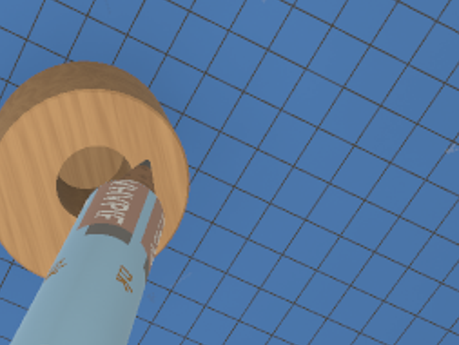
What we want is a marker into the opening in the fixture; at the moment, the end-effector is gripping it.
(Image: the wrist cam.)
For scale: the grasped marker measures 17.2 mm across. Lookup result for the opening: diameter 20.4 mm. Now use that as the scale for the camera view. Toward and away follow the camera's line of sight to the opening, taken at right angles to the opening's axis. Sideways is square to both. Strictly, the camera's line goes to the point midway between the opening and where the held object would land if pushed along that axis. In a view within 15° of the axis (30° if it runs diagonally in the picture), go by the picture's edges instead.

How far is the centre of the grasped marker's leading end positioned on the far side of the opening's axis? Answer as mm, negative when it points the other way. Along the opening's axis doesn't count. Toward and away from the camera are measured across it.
-5.1

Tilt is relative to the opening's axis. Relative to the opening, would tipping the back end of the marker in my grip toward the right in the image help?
Yes

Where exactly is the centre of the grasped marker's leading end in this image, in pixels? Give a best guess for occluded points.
(146,163)

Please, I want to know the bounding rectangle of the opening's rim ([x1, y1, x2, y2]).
[56, 145, 133, 221]

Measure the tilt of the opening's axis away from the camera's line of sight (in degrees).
18.8

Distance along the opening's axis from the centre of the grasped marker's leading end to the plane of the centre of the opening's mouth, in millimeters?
13.4 mm

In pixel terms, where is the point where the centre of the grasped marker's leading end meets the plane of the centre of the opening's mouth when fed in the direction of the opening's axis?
(140,147)
